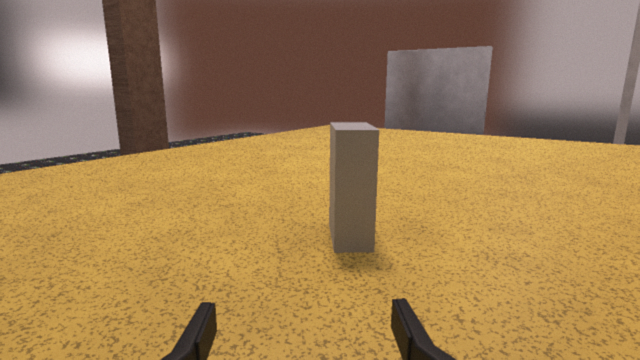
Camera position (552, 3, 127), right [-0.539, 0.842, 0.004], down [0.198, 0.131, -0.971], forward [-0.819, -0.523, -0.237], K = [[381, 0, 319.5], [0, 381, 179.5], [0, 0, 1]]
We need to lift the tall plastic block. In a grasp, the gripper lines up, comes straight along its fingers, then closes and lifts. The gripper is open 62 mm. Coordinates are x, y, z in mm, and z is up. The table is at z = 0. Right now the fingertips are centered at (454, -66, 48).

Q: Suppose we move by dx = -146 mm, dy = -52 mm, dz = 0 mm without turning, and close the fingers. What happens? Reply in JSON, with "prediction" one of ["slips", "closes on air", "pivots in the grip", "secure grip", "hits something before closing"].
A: {"prediction": "closes on air"}

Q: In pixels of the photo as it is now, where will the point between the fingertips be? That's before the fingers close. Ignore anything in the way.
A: (359, 196)

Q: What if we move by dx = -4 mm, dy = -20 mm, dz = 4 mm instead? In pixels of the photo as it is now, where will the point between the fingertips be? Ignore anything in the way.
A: (267, 284)

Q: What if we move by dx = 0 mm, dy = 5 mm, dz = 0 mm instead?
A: (315, 318)

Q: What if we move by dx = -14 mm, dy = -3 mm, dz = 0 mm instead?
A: (317, 294)

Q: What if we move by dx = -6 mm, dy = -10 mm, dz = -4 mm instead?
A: (291, 308)

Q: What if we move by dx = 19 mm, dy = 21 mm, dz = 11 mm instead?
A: (327, 337)

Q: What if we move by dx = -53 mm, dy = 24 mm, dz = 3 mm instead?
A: (418, 266)

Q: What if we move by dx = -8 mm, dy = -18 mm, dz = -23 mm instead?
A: (280, 340)

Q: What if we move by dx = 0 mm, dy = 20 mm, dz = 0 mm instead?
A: (354, 333)
